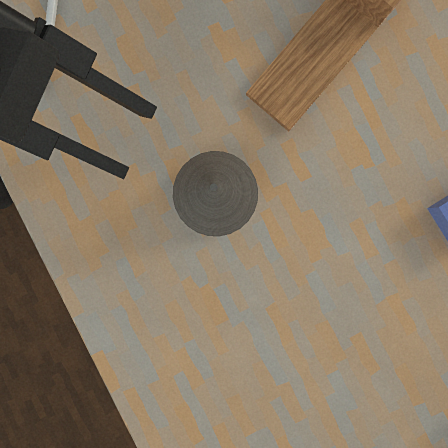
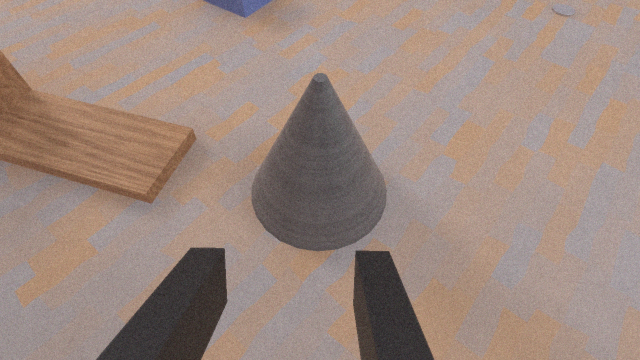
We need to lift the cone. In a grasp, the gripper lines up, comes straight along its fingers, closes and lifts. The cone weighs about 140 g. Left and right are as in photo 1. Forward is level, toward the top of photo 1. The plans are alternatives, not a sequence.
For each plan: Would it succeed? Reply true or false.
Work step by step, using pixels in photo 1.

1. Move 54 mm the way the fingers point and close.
Open fingertips: (173, 188) and (193, 144)
Their height above the table: 24 mm
Way in: clear.
Between the pads: nothing. They close 3 mm short of it.
Answer: false

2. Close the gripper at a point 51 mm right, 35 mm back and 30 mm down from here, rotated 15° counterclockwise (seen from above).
Open fingertips: (193, 209) and (202, 161)
Their height above the table: 28 mm
Way in: a finger hits the cone at (197, 210).
Answer: false
